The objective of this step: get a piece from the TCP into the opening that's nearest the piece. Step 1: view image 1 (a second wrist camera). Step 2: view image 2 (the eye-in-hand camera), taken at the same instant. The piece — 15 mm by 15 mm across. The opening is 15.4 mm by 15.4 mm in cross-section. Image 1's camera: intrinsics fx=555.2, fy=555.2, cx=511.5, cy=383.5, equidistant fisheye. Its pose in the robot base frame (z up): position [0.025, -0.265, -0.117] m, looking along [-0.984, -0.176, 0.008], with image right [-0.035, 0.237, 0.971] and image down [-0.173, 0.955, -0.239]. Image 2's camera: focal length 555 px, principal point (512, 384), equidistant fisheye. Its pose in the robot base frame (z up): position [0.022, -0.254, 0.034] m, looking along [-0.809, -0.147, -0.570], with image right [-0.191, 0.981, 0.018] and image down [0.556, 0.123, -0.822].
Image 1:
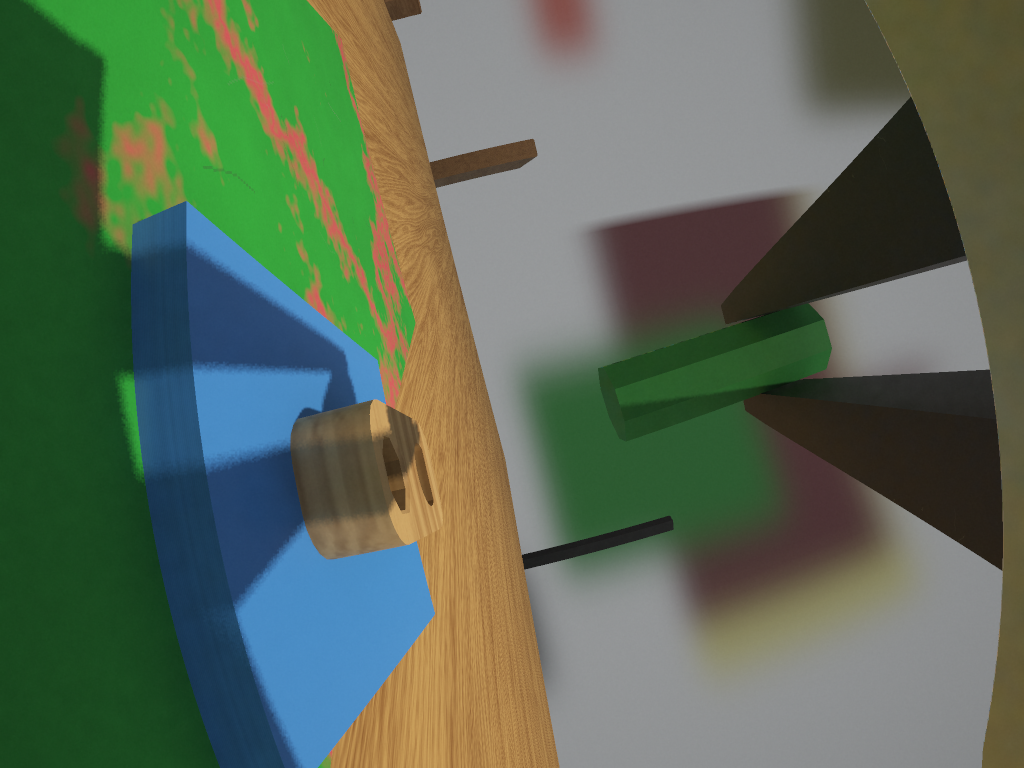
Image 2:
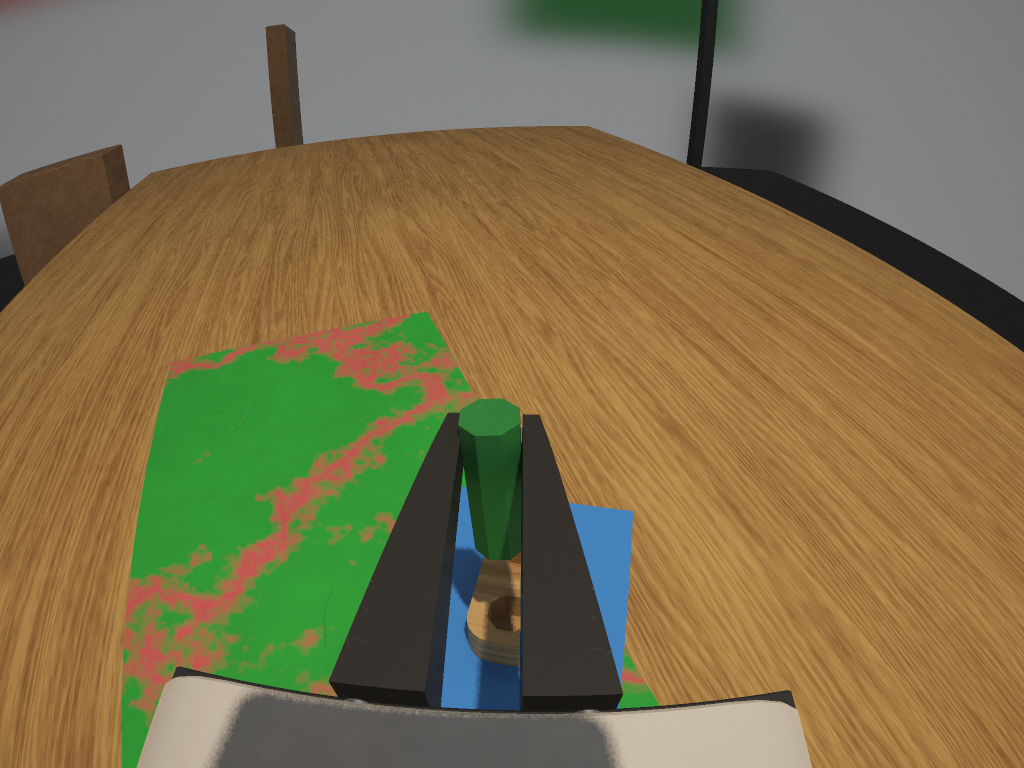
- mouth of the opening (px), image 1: (397, 472)
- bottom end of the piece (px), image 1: (611, 404)
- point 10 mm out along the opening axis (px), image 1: (444, 461)
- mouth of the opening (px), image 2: (509, 611)
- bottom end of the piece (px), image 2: (500, 540)
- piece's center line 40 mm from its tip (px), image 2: (491, 439)
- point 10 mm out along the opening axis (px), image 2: (509, 597)
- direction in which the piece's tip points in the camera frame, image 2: [0.04, 0.83, 0.56]
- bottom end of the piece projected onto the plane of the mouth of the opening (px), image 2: (500, 617)
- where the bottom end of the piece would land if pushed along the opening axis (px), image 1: (390, 458)
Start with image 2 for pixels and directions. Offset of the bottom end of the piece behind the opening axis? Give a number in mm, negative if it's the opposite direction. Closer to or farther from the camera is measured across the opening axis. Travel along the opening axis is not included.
-2.4
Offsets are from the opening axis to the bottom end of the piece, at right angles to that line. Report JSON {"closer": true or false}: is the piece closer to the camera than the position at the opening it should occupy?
{"closer": true}
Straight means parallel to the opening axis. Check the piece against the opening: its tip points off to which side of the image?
Right
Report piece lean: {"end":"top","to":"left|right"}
{"end":"top","to":"left"}
